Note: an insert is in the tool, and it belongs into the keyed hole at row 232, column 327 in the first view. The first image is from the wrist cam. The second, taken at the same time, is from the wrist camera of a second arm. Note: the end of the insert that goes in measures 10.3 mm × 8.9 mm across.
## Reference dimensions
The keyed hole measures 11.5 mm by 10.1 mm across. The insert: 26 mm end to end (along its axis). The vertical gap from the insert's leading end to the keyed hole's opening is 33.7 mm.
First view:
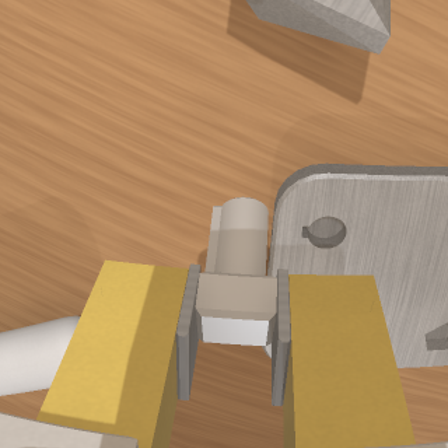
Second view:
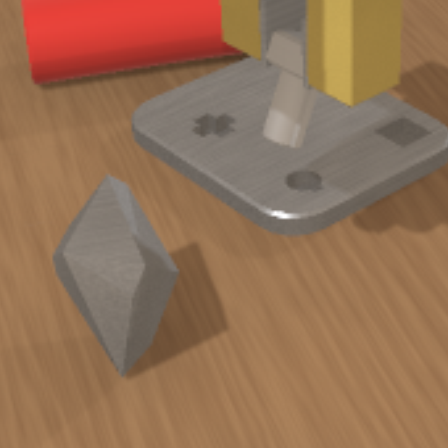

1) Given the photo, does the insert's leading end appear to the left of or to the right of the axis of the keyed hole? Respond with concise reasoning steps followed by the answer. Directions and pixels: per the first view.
Tip at [244, 209], keyed hole at [327, 232]
Gap along the axis ≈ 33.7 mm
Pushed straight in, it lands at [250, 138]
Its miss has a component of 70.3 px to the left
Scale that way ≈ 4.06 px/mm
Offset = 70.3 / 4.06 = 17.3 mm
=> left

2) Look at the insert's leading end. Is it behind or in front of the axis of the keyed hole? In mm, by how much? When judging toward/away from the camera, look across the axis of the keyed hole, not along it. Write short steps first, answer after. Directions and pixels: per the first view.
The first view: tip at [244, 209], keyed hole at [327, 232]
The second view: tip at [279, 140], keyed hole at [303, 180]
Let g be the gap along the axis, d the offset away from the first view's camera, and s the offset to the right in the first view
s ≈ -17.3 mm
In the first view it looks -6.9 mm out along the axis: 0.55 g + 0.83 d + 0.08 s = -6.9
In the second view it looks 9.6 mm out along the axis: 0.83 g + 0.42 d + 0.36 s = 9.6
Solving: g = 33.7 mm, d = -29.0 mm
=> 29.0 mm in front

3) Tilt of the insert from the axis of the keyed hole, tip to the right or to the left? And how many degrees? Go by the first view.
4° right

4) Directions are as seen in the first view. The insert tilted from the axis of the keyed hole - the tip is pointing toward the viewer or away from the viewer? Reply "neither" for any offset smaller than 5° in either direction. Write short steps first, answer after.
If it were straight, the insert would be seen about 30° from end-on
It's seen about 54° from end-on
Its back end leans 54 - 30 = 24° away from the viewer, so its tip points toward the viewer
=> toward

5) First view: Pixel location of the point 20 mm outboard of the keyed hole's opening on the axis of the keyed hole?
[334, 278]

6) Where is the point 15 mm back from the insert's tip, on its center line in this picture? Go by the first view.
[239, 277]

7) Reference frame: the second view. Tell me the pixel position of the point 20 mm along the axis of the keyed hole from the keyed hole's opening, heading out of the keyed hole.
[302, 117]

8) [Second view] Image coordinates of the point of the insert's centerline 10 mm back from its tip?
[291, 101]

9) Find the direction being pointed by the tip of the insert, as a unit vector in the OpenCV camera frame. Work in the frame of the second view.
[-0.29, 0.85, 0.45]

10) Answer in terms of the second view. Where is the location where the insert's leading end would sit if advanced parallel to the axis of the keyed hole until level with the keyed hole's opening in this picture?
[283, 253]

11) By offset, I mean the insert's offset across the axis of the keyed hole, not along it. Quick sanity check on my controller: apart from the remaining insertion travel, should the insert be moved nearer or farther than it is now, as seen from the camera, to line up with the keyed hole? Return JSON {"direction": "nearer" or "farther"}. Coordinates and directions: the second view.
{"direction": "farther"}

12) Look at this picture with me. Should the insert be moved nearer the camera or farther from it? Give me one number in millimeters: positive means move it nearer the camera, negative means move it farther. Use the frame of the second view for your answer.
-32.9 mm
